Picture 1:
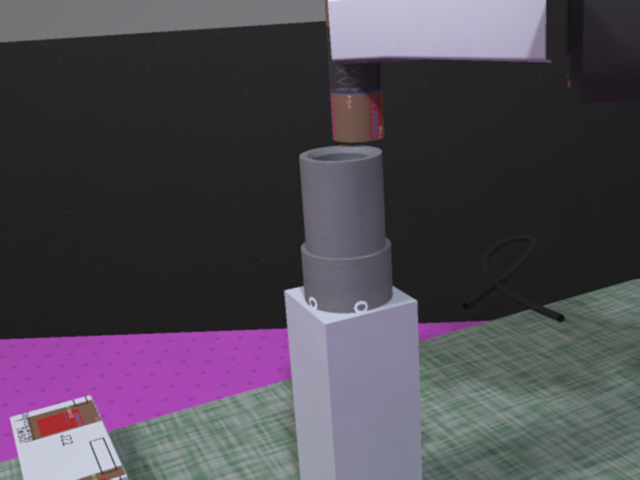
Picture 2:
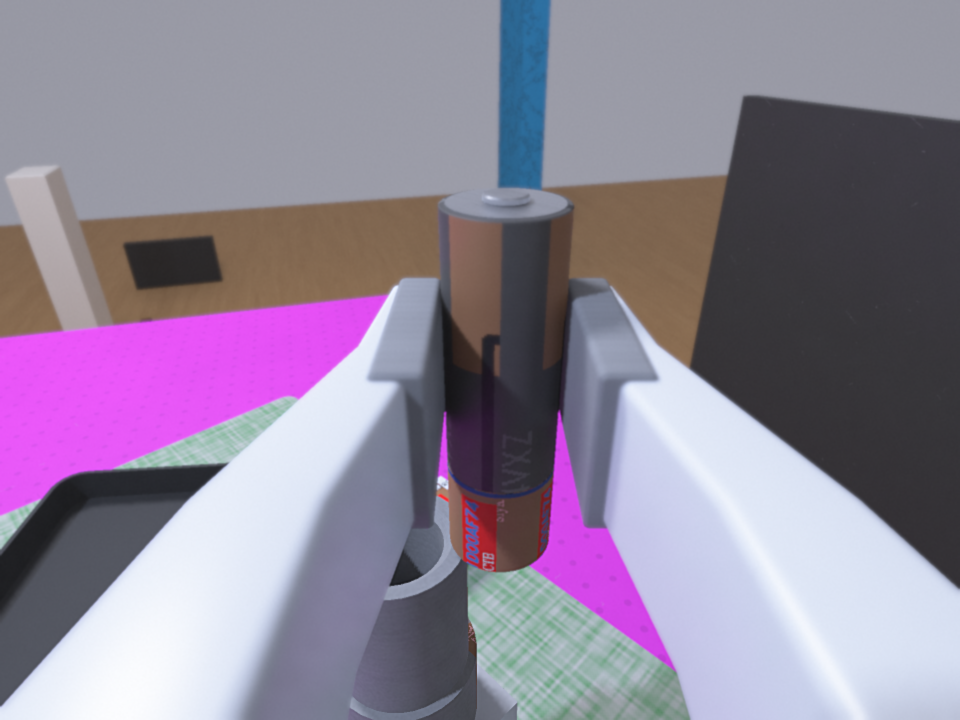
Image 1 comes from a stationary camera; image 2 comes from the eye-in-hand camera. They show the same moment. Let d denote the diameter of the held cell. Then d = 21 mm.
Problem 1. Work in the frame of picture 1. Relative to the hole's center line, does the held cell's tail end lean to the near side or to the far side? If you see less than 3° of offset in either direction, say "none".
none
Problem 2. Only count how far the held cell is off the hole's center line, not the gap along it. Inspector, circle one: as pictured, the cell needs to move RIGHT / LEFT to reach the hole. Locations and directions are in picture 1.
Left
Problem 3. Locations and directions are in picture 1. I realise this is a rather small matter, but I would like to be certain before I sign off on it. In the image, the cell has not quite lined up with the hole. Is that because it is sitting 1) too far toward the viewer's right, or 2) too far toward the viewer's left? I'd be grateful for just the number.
1
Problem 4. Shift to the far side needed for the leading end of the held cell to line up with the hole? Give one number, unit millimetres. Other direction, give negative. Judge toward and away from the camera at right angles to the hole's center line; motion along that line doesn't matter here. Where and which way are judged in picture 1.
-21.5
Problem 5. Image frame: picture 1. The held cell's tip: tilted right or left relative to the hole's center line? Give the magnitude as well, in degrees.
0.0°
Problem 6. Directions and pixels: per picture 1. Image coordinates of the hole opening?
[340, 153]
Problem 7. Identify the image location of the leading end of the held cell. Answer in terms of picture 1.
[358, 138]
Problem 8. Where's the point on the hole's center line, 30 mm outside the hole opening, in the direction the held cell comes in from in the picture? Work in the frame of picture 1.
[335, 73]
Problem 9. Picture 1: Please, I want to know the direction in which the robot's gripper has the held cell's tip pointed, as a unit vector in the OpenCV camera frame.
[0.07, 0.95, 0.31]
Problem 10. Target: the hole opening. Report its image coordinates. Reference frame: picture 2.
[392, 538]
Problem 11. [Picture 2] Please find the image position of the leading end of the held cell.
[499, 534]
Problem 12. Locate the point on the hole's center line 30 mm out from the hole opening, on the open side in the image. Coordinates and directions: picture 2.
[381, 422]
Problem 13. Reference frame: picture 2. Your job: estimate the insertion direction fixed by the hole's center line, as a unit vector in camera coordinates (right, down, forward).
[0.00, 0.87, 0.49]
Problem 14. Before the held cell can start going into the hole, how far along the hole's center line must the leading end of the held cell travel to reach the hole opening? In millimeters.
1.5 mm
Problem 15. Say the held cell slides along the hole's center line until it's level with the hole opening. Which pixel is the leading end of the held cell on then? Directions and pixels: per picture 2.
[499, 539]
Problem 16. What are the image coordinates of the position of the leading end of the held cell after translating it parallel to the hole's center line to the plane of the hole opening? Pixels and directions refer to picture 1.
[358, 141]
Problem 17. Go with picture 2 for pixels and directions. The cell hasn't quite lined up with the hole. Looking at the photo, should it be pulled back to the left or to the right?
It should be pulled back to the left.
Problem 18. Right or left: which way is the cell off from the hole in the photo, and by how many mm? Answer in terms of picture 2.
Right, 22.7 mm
